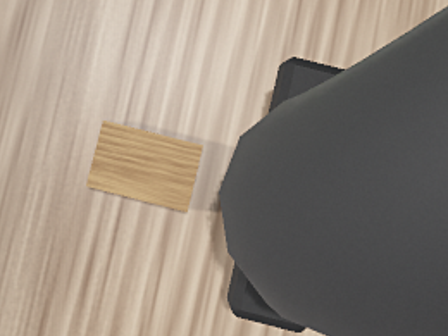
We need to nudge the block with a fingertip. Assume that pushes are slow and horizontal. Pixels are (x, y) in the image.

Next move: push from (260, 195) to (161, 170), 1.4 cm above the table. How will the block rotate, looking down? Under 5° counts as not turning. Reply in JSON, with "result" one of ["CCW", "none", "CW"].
{"result": "none"}
